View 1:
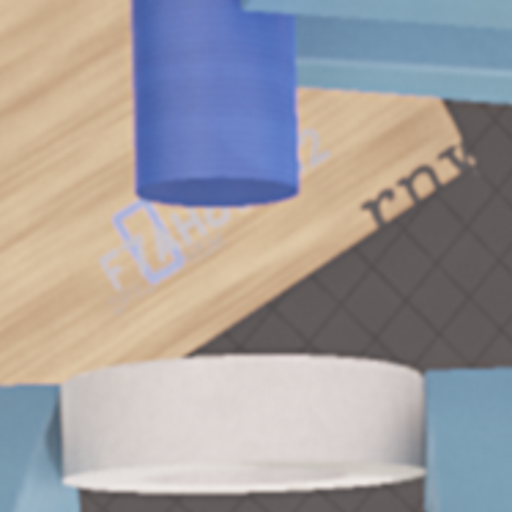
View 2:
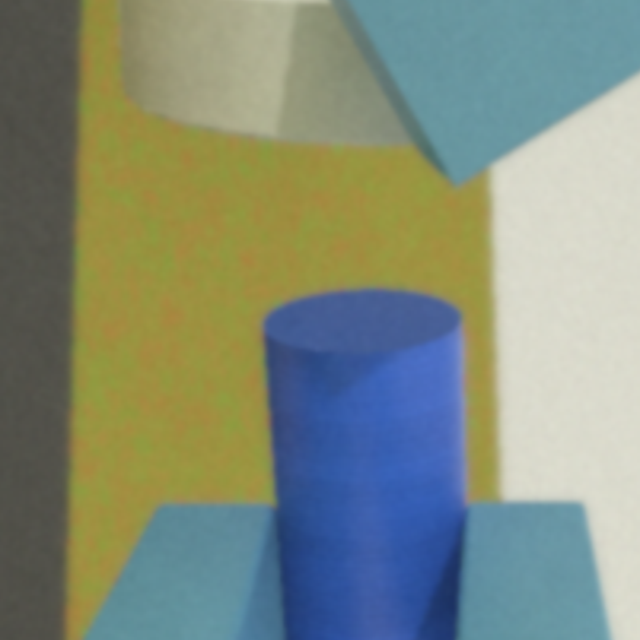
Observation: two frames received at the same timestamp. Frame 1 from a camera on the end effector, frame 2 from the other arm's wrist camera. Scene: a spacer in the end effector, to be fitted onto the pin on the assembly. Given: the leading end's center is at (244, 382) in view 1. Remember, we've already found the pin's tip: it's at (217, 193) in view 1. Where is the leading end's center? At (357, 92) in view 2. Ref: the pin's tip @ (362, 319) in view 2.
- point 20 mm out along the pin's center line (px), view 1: (224, 453)
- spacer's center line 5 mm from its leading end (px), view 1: (245, 447)
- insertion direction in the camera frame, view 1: [-0.03, -1.00, 0.05]
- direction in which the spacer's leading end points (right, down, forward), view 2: [-0.04, 0.90, 0.44]
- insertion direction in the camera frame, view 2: [0.02, 0.89, 0.45]
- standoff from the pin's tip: 14.6 mm
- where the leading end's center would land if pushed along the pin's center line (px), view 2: (368, 327)
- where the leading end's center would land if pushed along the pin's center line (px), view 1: (239, 192)
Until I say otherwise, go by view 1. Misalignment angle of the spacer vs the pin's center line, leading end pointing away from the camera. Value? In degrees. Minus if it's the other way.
3
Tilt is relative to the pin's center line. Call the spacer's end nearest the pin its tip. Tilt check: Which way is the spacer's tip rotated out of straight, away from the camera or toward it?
The tip is rotated 3° away from the camera.
